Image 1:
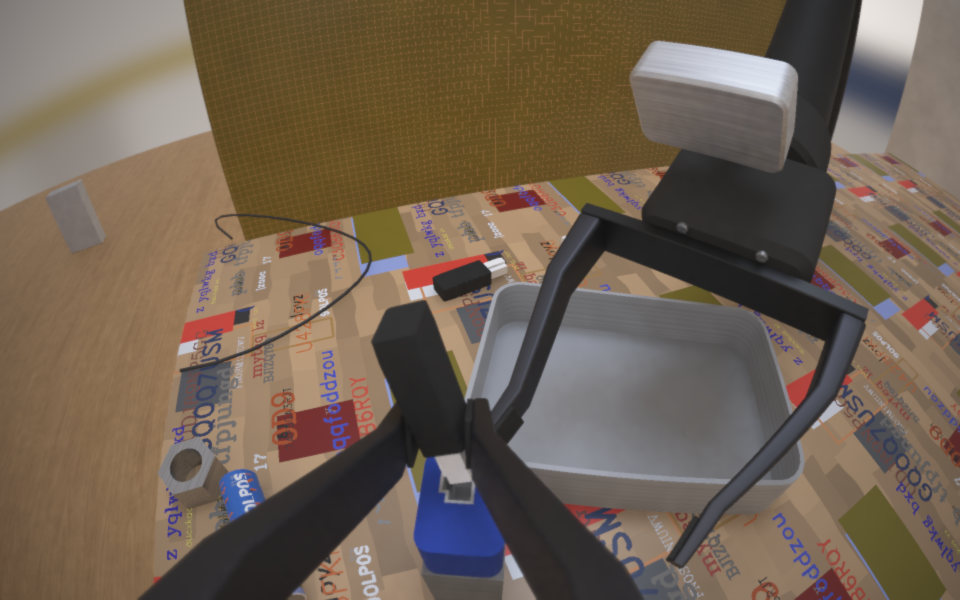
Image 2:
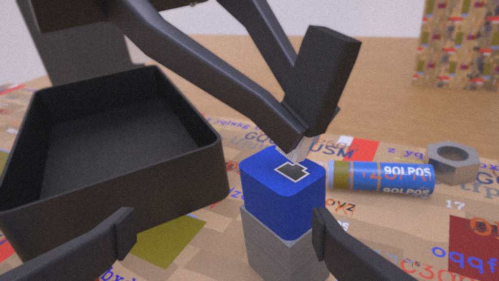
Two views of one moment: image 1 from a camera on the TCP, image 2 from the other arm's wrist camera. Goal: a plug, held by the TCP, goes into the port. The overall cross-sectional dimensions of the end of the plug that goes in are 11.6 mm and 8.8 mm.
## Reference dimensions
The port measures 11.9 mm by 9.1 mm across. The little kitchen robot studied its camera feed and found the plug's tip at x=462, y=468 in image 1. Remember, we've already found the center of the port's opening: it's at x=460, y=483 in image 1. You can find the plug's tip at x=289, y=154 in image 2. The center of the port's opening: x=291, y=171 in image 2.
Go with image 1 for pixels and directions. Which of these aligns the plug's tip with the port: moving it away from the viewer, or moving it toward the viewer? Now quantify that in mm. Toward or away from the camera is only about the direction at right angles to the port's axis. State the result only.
0 mm

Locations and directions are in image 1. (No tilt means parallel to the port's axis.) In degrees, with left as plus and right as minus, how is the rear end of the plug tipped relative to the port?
+12.3°

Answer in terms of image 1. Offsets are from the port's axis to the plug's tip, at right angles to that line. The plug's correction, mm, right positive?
-1 mm

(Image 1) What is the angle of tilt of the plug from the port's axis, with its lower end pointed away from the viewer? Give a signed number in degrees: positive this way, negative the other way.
-16.1

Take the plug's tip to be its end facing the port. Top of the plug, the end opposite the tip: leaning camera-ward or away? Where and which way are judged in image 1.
Away

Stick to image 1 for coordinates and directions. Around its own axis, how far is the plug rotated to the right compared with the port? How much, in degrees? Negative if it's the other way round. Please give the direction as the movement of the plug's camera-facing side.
3.5

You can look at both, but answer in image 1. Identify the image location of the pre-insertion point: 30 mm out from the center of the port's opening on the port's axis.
x=454, y=433

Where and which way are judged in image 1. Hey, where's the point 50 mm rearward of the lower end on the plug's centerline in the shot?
x=403, y=329

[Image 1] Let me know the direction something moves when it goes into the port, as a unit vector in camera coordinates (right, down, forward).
[0.02, 0.76, 0.65]

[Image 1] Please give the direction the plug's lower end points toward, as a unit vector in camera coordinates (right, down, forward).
[0.26, 0.87, 0.43]

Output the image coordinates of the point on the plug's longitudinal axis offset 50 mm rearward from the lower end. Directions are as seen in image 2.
x=332, y=40

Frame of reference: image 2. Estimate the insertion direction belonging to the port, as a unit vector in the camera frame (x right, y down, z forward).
[0.10, 0.86, 0.49]

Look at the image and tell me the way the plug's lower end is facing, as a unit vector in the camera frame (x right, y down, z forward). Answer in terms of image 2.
[-0.25, 0.84, 0.49]

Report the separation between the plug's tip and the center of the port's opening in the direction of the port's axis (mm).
10 mm

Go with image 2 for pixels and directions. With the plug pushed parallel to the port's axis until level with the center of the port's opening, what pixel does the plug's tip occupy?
x=290, y=173

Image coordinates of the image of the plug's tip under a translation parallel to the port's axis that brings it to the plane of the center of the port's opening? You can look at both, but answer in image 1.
x=464, y=482

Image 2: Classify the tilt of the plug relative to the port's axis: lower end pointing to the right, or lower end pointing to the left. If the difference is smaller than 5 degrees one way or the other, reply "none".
Left

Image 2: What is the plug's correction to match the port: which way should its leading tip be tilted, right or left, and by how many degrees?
Right, 20.1 degrees
